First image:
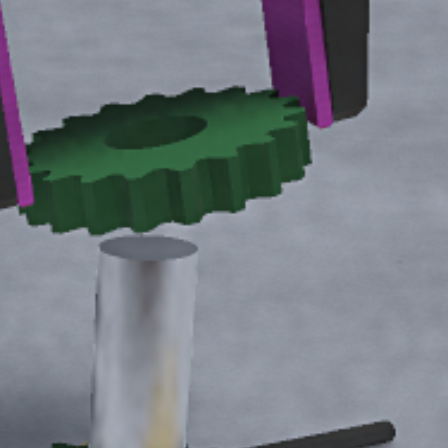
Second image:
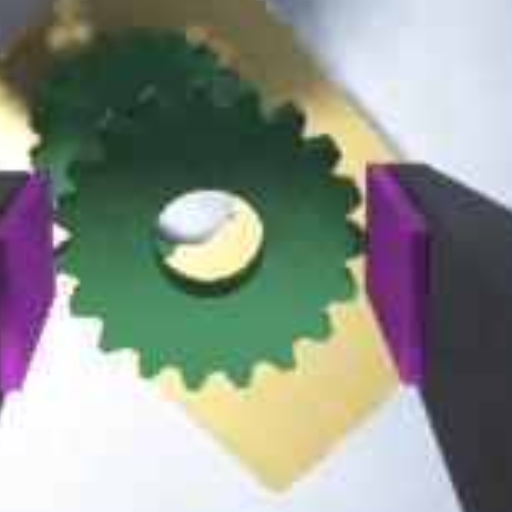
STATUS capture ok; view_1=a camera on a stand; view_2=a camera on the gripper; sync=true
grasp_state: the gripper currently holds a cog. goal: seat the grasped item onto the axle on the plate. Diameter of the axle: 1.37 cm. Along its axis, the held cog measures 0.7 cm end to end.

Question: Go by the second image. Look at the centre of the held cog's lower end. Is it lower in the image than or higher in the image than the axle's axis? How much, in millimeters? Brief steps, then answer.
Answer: Leading end at (208, 228), axle at (186, 198)
Gap along the axis ≈ 9.3 mm
Pushed straight on, it lands at (194, 210)
Its miss has a component of 11.8 px toward the bottom of the picture
Scale that way ≈ 7.02 px/mm
Offset = 11.8 / 7.02 = 1.7 mm
So: lower, 1.7 mm
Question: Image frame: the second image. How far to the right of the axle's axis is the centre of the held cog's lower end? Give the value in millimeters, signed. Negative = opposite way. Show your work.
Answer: Leading end at (208, 228), axle at (186, 198)
Gap along the axis ≈ 9.3 mm
Pushed straight on, it lands at (194, 210)
Its miss has a component of 8.0 px to the right
Scale that way ≈ 7.1 px/mm
Offset = 8.0 / 7.1 = 1.1 mm
So: +1.1
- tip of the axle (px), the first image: (148, 247)
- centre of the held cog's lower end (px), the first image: (163, 184)
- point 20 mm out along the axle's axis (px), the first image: (156, 104)
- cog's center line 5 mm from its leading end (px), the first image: (158, 149)
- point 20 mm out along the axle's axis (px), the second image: (217, 239)
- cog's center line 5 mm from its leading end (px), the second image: (208, 239)
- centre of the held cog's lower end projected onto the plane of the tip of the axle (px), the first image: (159, 250)
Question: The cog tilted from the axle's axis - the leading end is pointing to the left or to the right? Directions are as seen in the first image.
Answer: right
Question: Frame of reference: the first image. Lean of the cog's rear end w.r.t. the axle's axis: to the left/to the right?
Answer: left
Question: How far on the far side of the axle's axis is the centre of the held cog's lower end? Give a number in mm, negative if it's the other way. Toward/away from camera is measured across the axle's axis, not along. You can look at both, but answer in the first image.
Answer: -1.3
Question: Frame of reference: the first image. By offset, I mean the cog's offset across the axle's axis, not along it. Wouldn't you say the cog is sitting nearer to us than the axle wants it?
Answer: Yes
